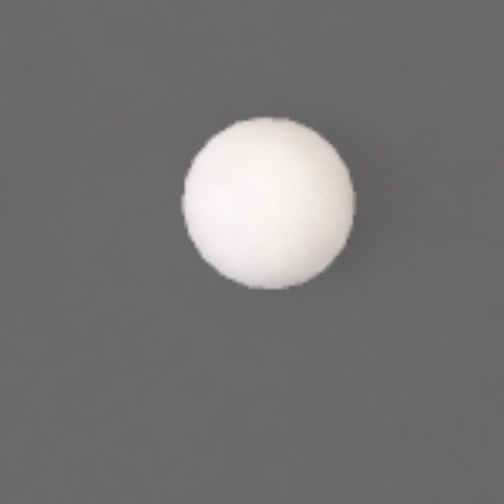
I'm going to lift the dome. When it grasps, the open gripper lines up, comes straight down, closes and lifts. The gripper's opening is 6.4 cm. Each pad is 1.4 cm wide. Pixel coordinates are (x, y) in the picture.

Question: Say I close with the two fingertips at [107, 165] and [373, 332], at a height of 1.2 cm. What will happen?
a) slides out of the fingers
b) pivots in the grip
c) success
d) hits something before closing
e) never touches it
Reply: a
